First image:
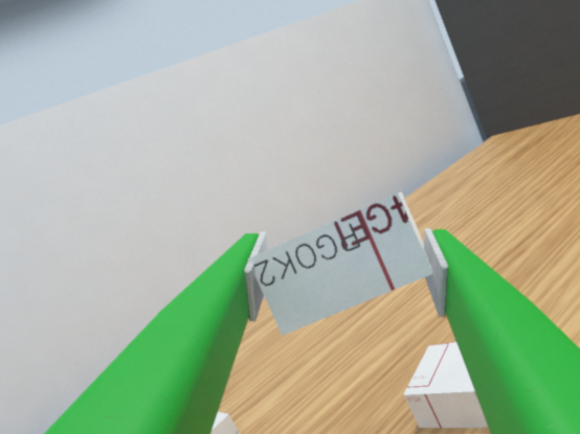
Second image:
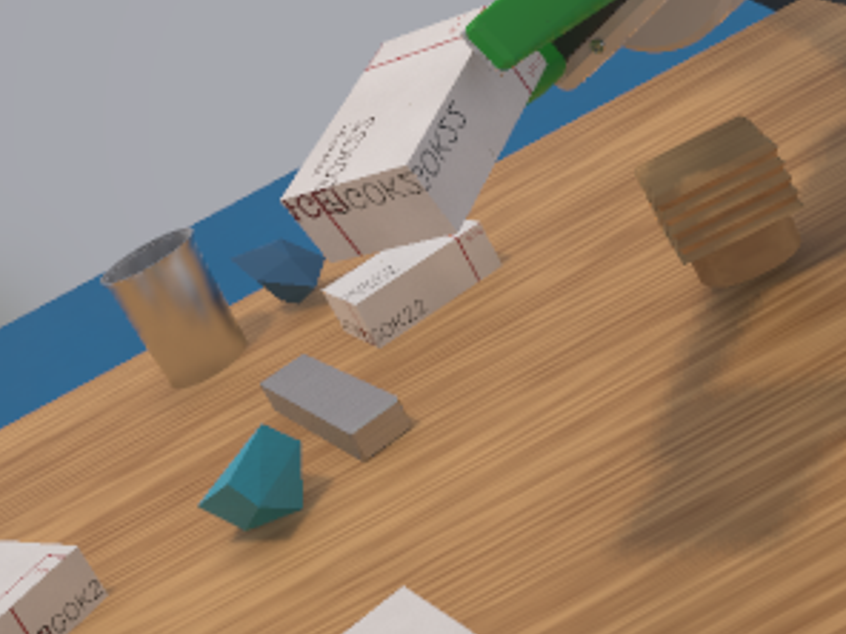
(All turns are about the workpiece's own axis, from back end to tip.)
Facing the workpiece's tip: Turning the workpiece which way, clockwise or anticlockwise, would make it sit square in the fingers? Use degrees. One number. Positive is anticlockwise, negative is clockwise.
23
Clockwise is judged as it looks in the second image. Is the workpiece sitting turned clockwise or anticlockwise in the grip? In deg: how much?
Clockwise, 23°
